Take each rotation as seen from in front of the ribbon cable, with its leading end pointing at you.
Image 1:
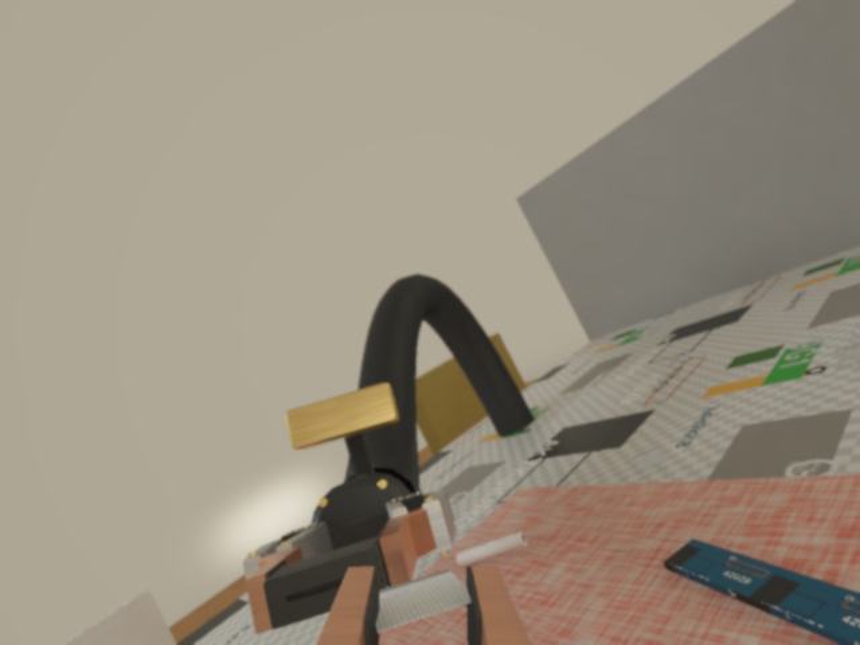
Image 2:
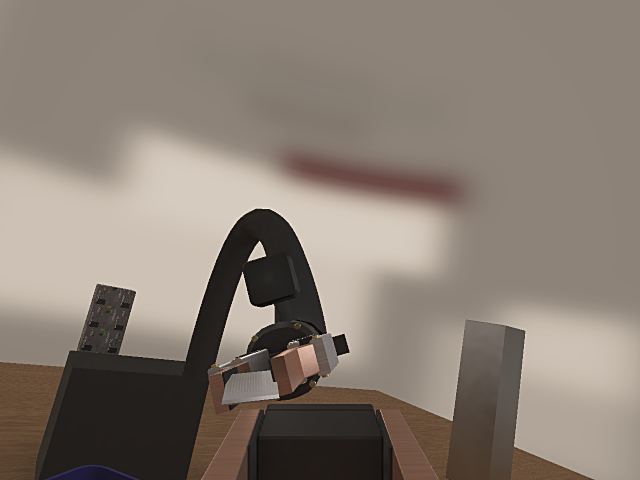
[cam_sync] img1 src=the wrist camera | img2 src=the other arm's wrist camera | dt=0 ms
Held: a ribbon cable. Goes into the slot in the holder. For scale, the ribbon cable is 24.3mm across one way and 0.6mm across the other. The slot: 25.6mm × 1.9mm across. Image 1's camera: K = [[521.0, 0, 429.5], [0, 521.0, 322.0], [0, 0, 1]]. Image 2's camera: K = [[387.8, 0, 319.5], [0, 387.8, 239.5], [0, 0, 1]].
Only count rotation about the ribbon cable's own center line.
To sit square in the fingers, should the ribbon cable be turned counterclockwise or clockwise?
Counterclockwise
